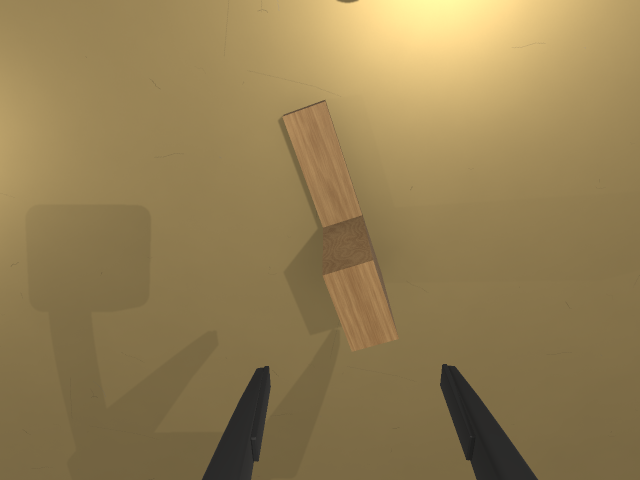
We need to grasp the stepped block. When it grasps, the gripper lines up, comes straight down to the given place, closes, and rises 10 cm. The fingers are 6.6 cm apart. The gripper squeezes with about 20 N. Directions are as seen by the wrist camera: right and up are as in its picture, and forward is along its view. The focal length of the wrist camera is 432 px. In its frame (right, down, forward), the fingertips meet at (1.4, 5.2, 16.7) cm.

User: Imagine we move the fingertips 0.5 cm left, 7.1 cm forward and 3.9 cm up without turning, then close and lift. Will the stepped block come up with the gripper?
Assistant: Yes
